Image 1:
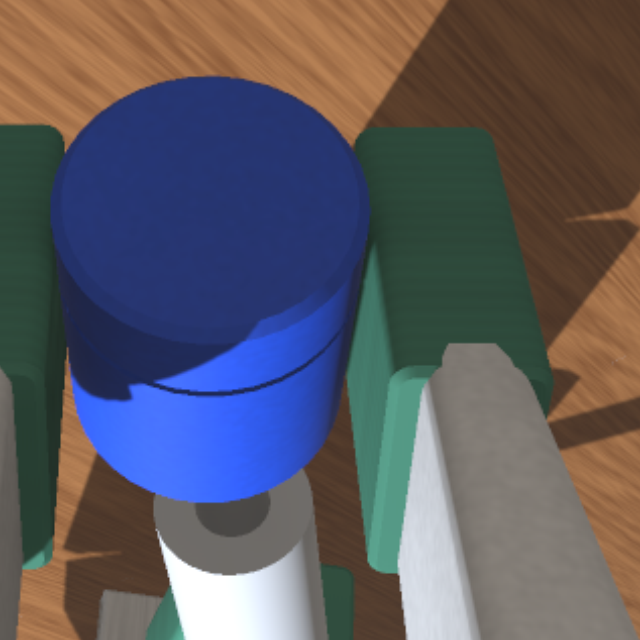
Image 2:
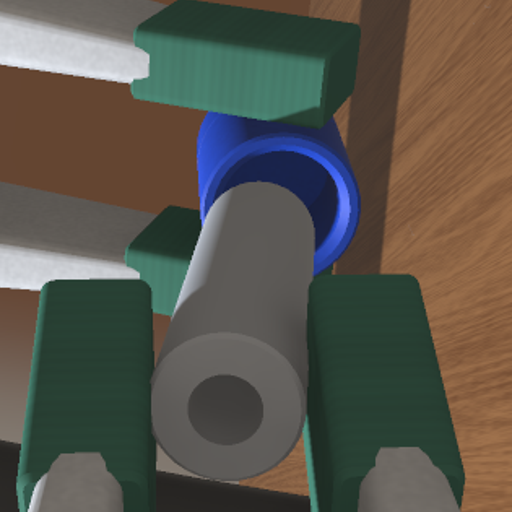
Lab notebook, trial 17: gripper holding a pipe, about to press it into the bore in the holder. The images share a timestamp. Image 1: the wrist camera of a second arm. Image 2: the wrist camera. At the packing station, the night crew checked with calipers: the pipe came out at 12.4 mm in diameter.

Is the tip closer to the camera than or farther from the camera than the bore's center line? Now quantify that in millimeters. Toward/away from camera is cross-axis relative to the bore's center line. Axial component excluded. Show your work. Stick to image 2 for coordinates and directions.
Image 2: tip at (258, 236), bore at (281, 211)
Image 1: tip at (232, 503), bore at (206, 380)
Let g be the gap along the axis, d the offset away from image 2's camera, and s the offset to the right in image 2
s ≈ -3.0 mm
In image 2 it looks 2.2 mm out along the axis: 0.36 g + 0.93 d + 0.02 s = 2.2
In image 1 it looks 9.4 mm out along the axis: 0.46 g - 0.2 d - 0.87 s = 9.4
Solving: g = 13.5 mm, d = -2.8 mm
So: 2.8 mm closer

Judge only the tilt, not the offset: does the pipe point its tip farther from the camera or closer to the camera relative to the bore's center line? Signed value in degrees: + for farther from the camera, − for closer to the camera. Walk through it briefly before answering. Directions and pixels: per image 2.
If it were straight, the pipe would be seen about 22° from end-on
It's seen about 15° from end-on
Its tail end leans 22 - 15 = 7° closer to the camera, so its tip points farther from the camera
So: 7

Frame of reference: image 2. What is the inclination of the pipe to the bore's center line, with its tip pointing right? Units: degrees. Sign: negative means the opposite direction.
5

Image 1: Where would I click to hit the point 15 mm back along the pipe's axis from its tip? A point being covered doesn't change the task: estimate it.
(248, 592)

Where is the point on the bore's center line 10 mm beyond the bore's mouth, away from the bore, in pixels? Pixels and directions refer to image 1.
(205, 440)

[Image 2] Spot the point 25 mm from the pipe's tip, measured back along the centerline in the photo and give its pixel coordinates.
(245, 306)

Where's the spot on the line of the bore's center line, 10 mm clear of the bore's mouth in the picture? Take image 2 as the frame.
(287, 243)

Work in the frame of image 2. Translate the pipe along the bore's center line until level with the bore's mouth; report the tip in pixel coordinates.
(251, 193)

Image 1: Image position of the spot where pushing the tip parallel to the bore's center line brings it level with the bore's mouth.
(236, 427)
